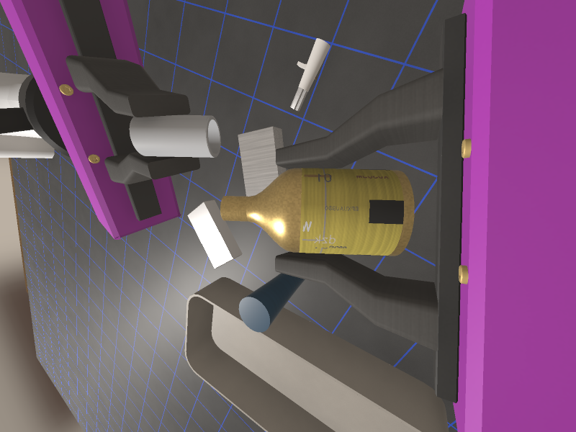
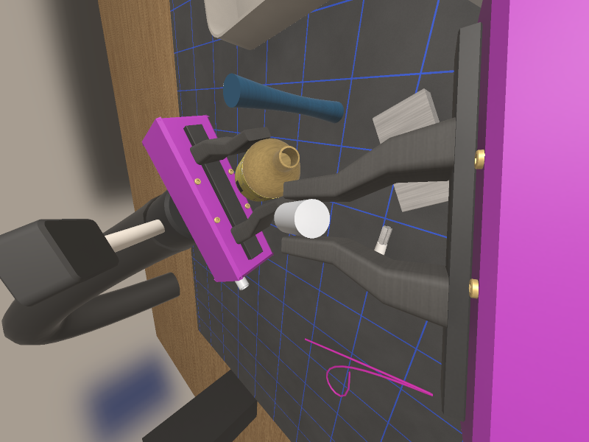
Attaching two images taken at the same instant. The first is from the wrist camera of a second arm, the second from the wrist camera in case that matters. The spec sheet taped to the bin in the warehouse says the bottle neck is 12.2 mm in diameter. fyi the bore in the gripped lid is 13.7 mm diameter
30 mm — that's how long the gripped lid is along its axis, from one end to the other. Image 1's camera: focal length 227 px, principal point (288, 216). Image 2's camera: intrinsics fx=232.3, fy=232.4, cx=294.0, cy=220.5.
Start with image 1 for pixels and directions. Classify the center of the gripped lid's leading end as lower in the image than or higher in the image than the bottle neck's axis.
Higher

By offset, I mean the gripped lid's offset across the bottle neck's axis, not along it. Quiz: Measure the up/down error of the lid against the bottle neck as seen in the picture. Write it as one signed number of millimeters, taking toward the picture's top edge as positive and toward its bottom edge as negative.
+31.5 mm

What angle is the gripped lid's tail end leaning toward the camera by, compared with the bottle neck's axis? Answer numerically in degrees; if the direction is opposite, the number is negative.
0

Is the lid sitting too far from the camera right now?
No

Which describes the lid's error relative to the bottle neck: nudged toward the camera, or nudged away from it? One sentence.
It's nudged toward the camera.
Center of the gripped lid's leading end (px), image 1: (214, 137)
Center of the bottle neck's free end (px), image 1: (224, 208)
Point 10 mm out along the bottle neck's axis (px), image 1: (204, 207)
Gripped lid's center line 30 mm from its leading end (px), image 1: (144, 136)
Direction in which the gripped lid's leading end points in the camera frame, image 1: [1.00, 0.03, -0.04]
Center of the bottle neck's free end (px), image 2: (289, 156)
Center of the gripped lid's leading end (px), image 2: (288, 217)
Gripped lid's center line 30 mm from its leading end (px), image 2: (312, 218)
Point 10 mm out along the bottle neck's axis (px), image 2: (296, 152)
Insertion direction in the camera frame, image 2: [-0.36, -0.02, 0.93]
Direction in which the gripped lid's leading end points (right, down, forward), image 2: [-0.36, -0.02, 0.93]
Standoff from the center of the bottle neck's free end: 0.1 mm
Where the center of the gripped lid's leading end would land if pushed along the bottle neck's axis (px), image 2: (288, 217)
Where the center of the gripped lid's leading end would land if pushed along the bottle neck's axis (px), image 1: (214, 137)
